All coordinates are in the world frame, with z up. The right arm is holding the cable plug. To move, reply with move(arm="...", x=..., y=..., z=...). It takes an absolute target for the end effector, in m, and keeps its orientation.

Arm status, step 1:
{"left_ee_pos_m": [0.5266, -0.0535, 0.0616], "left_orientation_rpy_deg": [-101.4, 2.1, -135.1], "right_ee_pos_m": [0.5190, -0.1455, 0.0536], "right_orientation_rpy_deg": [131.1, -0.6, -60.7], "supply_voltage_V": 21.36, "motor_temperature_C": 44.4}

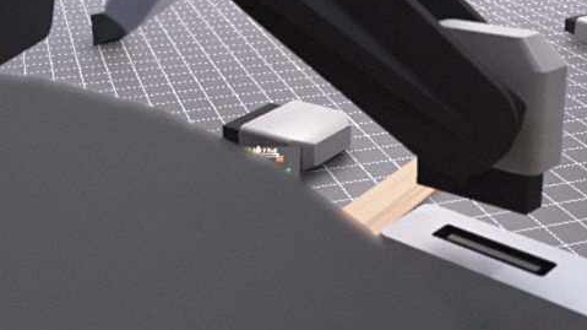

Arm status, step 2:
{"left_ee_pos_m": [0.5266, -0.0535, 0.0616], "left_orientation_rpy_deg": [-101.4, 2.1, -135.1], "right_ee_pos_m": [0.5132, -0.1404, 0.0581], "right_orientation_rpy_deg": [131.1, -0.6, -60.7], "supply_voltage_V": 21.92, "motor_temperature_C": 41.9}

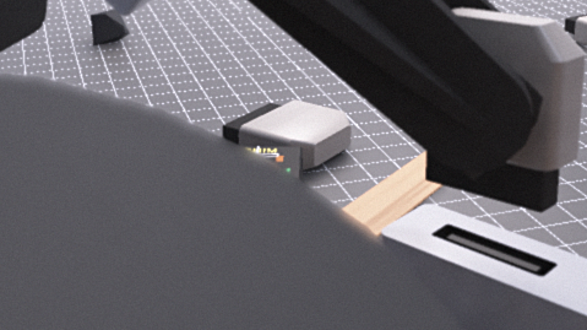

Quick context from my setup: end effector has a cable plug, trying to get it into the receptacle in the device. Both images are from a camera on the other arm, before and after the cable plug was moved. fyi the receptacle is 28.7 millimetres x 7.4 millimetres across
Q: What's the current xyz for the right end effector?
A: [0.5132, -0.1404, 0.0581]
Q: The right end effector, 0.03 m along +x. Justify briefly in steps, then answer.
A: Now at [0.5132, -0.1404, 0.0581]
Move by [0.0300, 0.0000, 0.0000]
x: 0.5132 + 0.0300 = 0.5432
y: -0.1404 + 0.0000 = -0.1404
z: 0.0581 + 0.0000 = 0.0581
Final answer: move(arm="right", x=0.5432, y=-0.1404, z=0.0581)
